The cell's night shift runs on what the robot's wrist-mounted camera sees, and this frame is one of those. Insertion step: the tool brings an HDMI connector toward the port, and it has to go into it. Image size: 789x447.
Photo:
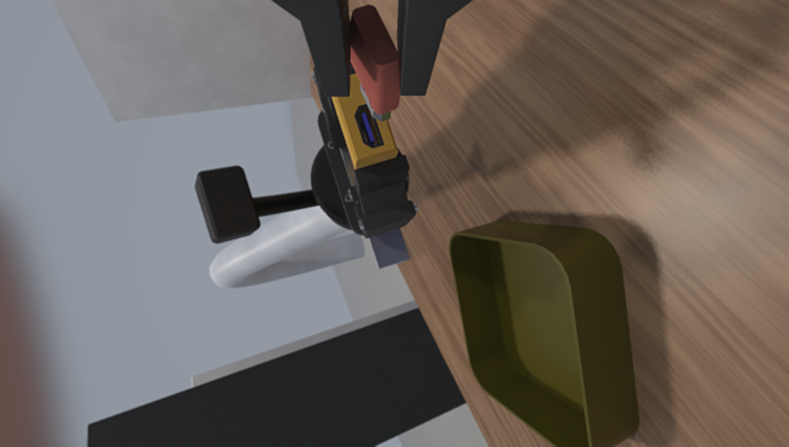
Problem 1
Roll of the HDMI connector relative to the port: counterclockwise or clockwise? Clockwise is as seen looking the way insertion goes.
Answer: counterclockwise
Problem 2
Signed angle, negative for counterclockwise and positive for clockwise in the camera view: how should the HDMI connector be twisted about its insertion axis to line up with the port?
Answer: 4.0°
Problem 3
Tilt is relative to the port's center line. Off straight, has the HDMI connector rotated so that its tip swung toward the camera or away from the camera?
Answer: Toward the camera
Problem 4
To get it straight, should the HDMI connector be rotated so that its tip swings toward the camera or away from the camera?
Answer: Away from the camera
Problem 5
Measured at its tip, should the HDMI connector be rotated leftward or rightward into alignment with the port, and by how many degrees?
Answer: Leftward, 3.4°
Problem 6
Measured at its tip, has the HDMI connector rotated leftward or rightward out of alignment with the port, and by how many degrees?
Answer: Rightward, 3.4°
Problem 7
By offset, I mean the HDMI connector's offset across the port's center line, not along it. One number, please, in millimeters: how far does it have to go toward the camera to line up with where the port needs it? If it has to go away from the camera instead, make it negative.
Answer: -2 mm
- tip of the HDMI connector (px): (373, 102)
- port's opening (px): (368, 126)
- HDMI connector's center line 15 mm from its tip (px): (374, 67)
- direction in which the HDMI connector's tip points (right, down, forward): [-0.04, 0.27, 0.96]
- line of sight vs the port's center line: 19.0 deg
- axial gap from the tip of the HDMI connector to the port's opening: 29 mm
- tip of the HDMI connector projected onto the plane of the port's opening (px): (370, 132)
